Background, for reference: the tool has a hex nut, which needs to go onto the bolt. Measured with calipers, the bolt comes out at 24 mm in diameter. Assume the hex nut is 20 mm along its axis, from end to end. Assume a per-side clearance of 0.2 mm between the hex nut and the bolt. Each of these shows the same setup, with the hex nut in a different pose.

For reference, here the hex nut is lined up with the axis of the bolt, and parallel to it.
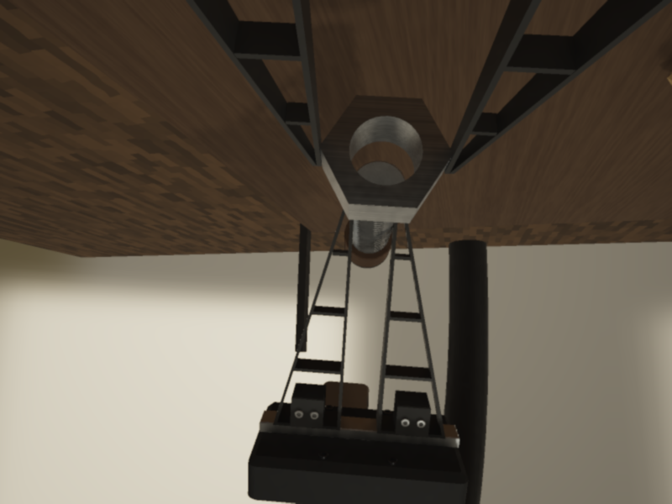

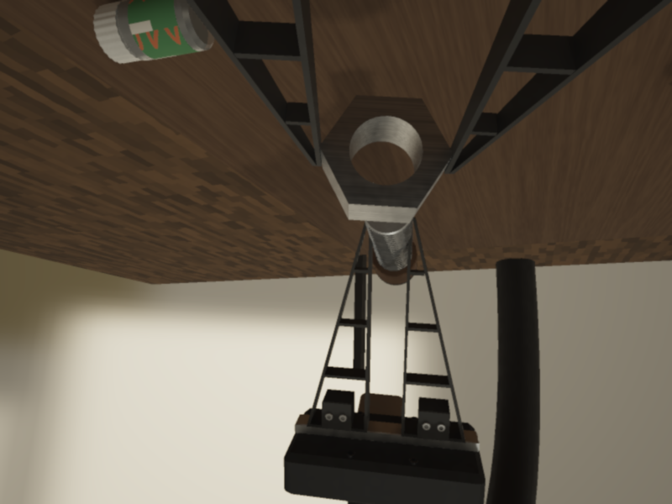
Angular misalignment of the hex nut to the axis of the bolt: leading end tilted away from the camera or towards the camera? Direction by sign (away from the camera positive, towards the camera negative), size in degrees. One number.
+3.7

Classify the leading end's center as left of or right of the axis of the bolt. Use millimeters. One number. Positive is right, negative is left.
0

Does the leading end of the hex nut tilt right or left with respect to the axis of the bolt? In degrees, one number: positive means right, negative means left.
-6.9
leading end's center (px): (381, 171)

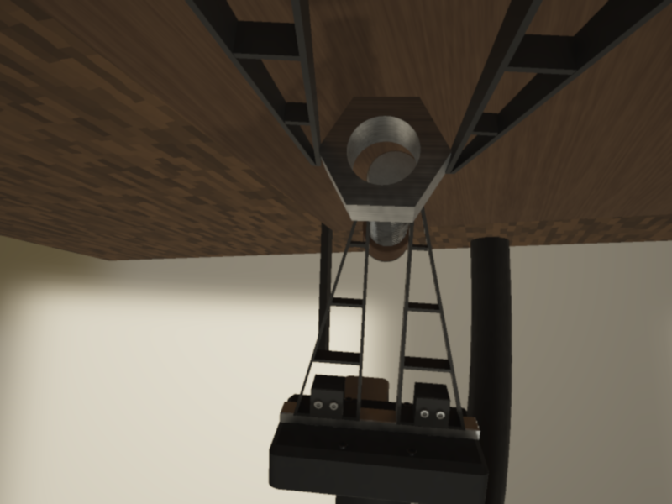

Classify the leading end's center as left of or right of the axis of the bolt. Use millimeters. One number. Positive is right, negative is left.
-4

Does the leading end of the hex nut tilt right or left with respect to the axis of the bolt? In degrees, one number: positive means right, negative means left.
+3.0
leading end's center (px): (384, 171)

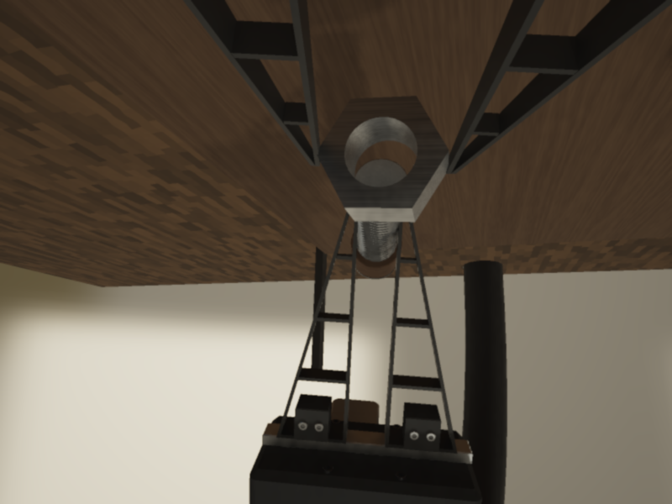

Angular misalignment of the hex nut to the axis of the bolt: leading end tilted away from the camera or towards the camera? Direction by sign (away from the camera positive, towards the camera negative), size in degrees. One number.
+5.9

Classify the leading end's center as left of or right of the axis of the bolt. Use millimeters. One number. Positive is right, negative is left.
+2

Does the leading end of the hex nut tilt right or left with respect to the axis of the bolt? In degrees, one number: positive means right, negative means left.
+8.1
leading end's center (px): (386, 171)

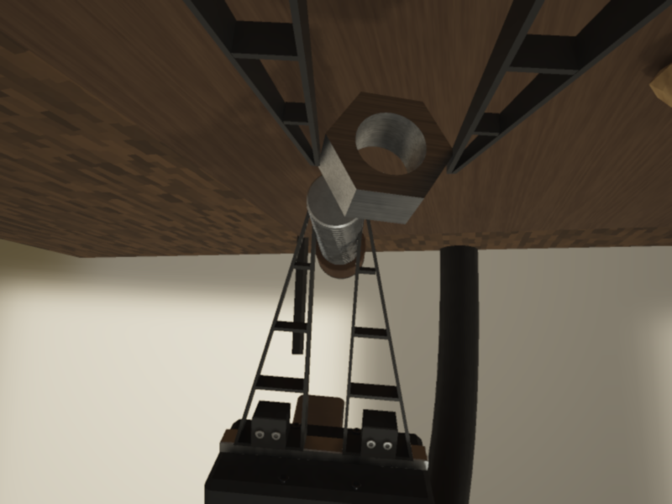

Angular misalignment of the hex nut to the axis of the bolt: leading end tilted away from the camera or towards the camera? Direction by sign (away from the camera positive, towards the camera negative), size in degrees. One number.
-11.0

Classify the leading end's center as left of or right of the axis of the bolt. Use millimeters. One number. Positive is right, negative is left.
+15

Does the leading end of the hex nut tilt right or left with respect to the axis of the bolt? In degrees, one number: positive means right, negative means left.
-10.2
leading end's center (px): (376, 174)

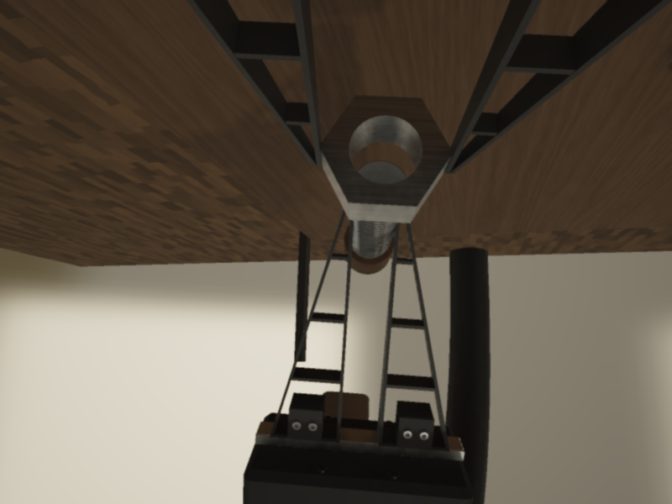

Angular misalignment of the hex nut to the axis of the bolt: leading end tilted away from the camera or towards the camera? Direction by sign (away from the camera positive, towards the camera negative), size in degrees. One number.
0.0

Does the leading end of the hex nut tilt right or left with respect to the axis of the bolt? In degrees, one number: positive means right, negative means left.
+1.1
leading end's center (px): (382, 172)

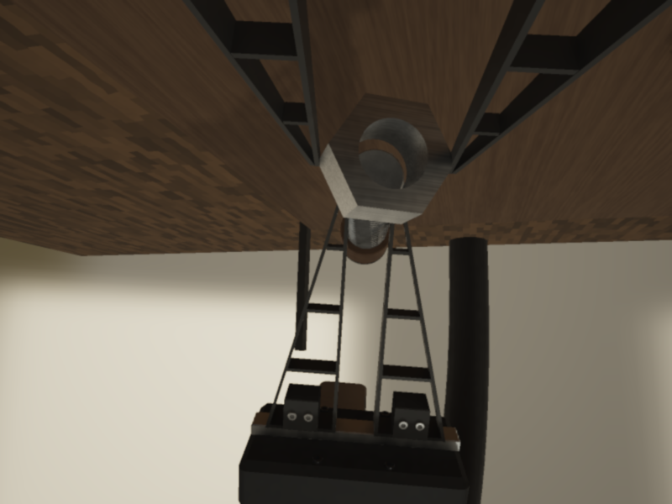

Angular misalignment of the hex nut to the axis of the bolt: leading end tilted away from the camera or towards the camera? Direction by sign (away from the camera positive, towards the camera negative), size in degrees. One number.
+1.4

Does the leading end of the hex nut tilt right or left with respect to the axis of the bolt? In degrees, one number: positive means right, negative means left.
-14.2
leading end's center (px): (375, 170)

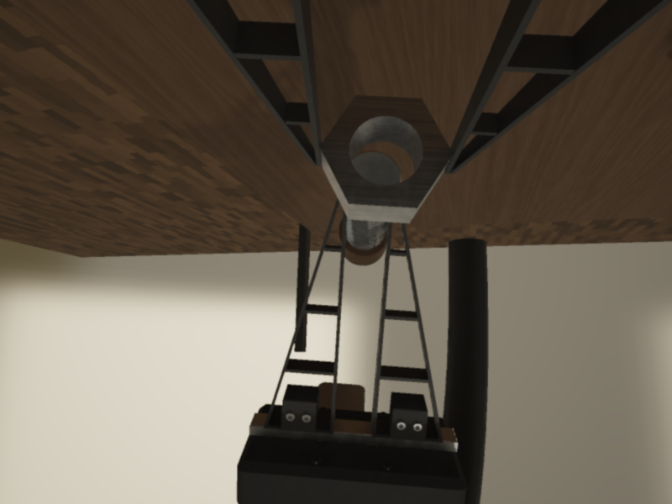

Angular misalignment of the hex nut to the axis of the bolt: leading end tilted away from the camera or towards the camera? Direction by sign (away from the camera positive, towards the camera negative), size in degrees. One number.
0.0

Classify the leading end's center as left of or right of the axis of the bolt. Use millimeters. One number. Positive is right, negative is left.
+3

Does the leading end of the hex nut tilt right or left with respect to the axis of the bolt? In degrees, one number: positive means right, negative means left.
0.0
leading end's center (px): (381, 171)
